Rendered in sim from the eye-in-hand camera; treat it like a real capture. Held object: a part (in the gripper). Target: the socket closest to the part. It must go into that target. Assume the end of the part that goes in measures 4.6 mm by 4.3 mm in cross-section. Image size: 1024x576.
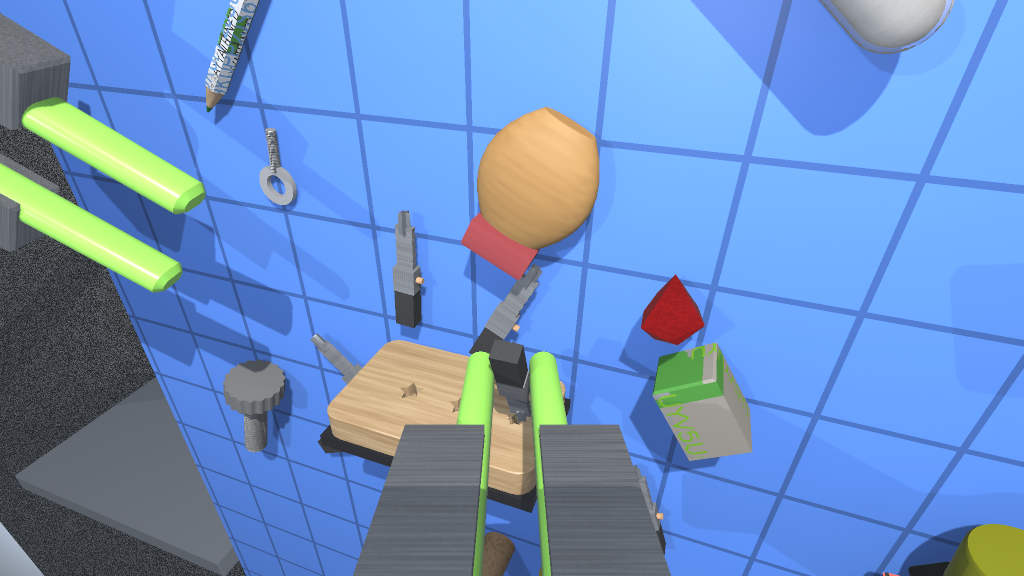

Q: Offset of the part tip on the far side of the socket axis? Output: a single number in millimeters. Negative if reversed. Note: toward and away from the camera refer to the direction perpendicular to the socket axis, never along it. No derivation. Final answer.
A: -2.5
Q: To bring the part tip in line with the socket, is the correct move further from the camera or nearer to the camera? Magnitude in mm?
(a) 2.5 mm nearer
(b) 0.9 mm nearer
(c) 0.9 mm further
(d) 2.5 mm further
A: d
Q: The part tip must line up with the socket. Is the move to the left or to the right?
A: left
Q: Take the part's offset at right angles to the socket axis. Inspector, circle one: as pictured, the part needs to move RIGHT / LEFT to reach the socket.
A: Left
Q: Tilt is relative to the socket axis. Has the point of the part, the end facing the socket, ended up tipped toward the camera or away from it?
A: Away from it
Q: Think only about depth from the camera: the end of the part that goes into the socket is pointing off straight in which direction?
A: Away from the camera
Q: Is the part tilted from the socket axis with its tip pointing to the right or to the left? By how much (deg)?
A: 6° right
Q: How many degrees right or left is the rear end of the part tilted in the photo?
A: 6° left.
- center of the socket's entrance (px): (514, 419)
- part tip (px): (522, 417)
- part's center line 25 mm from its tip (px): (515, 388)
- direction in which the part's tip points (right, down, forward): [0.11, 0.58, 0.81]
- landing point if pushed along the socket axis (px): (522, 424)
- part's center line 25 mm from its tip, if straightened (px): (524, 364)
